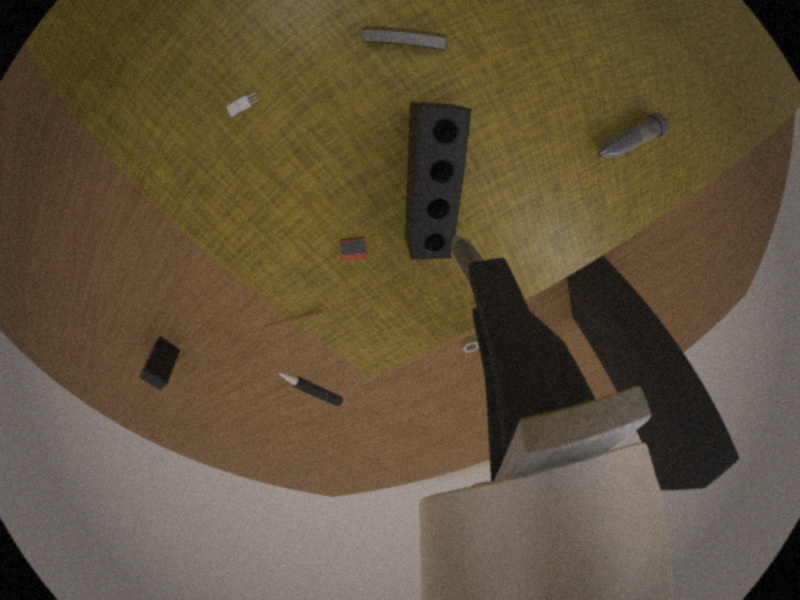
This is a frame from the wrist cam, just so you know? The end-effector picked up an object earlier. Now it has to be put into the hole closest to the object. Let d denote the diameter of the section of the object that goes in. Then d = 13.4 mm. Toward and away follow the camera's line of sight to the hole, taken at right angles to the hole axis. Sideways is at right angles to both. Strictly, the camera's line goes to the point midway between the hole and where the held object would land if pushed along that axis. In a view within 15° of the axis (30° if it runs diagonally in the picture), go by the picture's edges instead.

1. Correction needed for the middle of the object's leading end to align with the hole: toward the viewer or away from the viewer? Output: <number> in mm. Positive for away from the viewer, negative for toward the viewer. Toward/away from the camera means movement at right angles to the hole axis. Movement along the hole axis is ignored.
-0.9
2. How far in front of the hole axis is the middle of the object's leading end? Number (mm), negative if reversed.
-0.9
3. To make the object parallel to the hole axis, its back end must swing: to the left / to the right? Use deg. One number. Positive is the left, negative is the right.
2
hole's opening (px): (438, 210)
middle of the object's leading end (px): (455, 238)
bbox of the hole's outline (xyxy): [427, 199, 449, 219]
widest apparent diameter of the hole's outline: 22 px
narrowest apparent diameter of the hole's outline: 20 px
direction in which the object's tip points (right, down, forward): [-0.16, -0.66, 0.73]
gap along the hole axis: 36.6 mm
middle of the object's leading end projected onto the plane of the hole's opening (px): (439, 210)
